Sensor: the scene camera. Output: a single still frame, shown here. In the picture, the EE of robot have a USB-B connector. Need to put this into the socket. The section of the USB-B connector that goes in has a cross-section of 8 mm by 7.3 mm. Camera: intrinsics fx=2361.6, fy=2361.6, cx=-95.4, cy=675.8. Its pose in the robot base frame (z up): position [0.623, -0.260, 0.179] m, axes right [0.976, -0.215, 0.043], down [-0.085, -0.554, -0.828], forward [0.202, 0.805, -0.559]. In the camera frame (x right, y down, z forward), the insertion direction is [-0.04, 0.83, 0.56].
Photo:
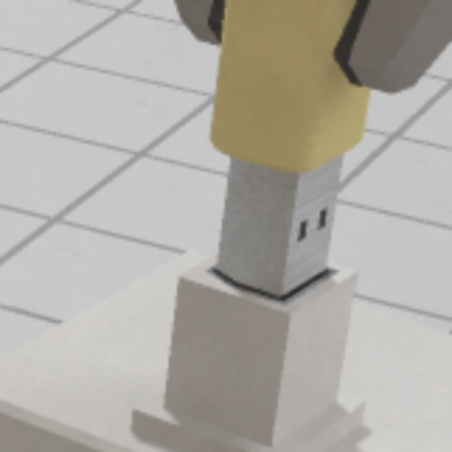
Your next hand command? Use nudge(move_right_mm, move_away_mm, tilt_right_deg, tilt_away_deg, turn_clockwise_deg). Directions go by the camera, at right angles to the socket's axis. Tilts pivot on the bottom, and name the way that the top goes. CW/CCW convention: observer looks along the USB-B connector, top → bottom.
nudge(0.1, 0.3, 0, 0, 0)
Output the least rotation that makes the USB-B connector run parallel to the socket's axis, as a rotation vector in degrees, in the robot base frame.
[0, 0, 0]
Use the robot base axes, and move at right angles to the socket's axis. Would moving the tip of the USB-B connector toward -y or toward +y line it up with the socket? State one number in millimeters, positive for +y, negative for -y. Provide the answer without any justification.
0.2
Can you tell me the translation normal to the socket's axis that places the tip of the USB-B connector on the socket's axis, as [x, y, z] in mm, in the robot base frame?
[0.2, 0.2, 0.0]
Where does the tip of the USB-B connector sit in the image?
[267, 273]
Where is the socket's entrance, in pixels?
[268, 273]
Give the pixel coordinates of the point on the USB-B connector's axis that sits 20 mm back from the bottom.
[298, 52]
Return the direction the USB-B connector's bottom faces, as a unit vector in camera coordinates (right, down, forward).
[-0.05, 0.83, 0.55]
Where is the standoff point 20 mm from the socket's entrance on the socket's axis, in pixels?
[299, 54]
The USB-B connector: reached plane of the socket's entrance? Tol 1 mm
Yes
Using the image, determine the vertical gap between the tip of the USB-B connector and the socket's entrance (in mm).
0.2 mm
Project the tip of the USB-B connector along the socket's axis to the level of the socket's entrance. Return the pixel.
[267, 275]
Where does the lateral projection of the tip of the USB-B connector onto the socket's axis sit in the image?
[269, 271]
